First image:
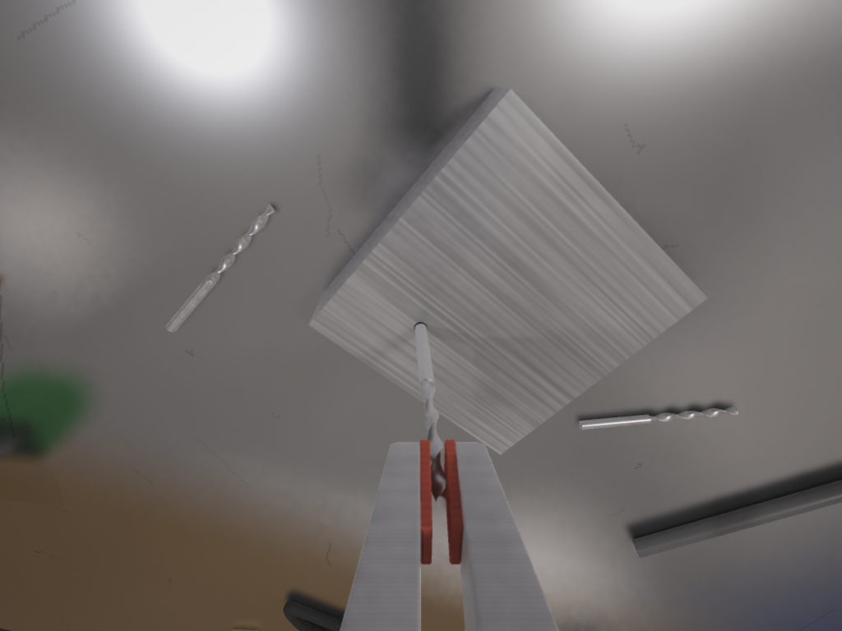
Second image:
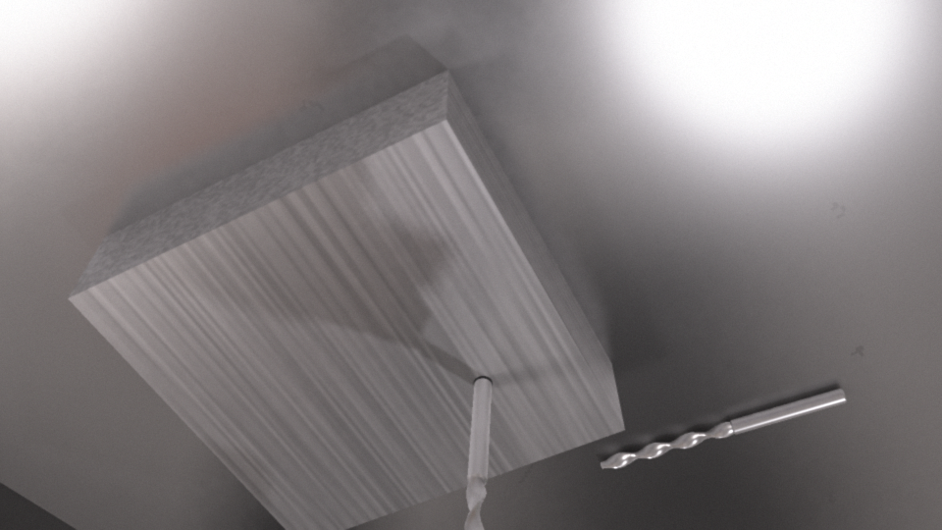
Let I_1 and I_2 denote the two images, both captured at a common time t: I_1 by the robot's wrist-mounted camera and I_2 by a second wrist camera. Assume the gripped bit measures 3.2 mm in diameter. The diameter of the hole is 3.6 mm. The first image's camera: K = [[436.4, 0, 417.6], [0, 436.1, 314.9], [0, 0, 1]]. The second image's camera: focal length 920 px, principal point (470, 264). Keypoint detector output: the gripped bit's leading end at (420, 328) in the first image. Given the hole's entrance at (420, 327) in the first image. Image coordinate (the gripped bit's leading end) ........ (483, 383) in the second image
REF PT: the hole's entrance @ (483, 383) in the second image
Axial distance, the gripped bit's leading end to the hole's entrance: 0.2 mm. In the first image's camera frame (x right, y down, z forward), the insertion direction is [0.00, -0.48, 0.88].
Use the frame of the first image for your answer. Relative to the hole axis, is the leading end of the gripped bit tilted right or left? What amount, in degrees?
left, 3°

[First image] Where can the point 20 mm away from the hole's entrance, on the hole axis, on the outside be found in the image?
(420, 371)

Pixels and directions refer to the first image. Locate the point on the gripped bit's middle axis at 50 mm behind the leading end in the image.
(438, 477)

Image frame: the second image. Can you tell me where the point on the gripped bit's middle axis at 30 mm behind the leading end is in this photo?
(475, 506)

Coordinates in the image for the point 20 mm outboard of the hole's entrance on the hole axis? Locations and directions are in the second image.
(484, 462)

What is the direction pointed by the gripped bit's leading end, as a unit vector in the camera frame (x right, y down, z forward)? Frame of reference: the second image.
[0.05, -0.54, 0.84]

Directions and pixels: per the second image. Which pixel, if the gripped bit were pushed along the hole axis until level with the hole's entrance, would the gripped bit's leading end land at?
(483, 383)

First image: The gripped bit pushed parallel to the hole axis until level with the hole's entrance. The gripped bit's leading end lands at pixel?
(420, 327)
